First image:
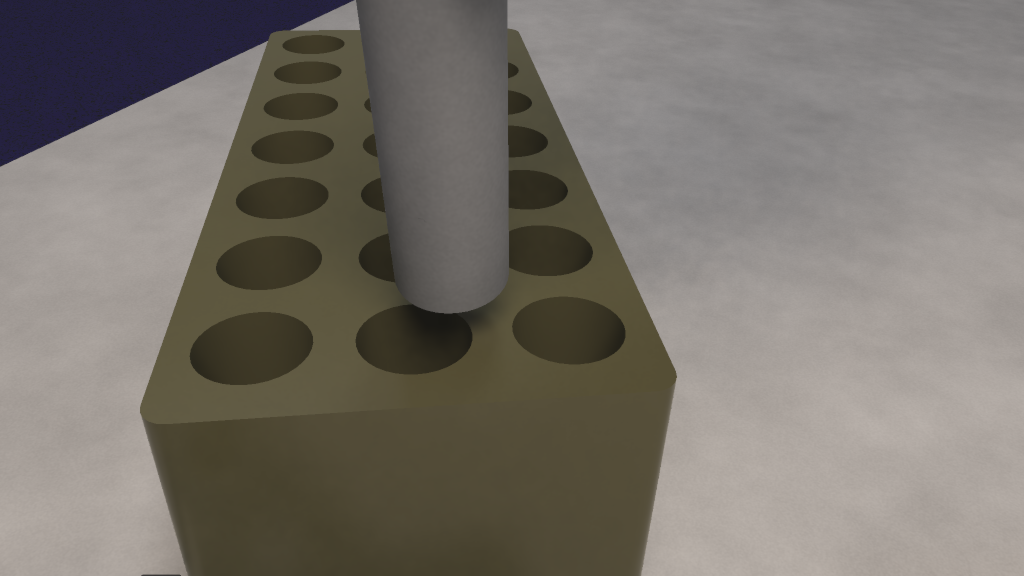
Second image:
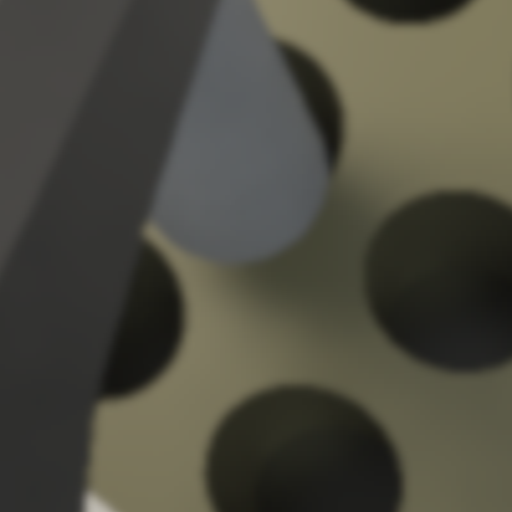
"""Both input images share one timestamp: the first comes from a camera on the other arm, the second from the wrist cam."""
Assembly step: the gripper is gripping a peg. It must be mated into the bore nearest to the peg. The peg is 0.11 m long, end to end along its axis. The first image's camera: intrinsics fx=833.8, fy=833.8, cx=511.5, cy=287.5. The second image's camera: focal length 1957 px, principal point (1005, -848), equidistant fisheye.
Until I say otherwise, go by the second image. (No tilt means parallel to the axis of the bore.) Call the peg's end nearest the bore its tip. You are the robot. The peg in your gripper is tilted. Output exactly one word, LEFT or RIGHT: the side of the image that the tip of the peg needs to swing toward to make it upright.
LEFT
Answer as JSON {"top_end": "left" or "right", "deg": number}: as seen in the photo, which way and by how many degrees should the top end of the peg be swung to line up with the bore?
{"top_end": "right", "deg": 7}
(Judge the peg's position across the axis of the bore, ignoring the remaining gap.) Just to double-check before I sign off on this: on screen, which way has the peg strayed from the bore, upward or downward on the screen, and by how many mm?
Downward, 8.9 mm
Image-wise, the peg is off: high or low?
Low
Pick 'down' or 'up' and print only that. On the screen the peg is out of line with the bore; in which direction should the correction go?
up
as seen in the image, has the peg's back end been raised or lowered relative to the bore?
it's been raised.
